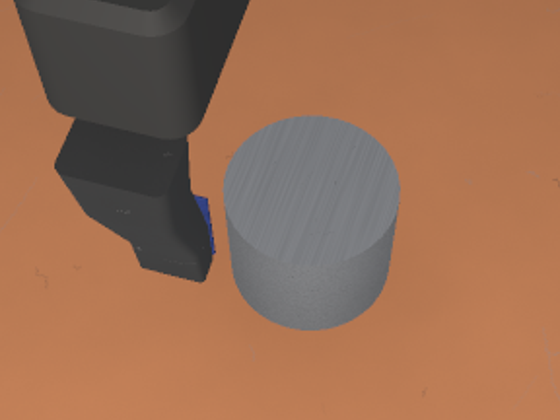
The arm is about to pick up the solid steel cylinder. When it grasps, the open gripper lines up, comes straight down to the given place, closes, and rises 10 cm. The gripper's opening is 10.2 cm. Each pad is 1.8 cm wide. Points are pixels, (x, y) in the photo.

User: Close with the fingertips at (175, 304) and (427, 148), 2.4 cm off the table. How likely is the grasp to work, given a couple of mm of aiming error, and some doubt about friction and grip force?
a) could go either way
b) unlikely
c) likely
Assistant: c
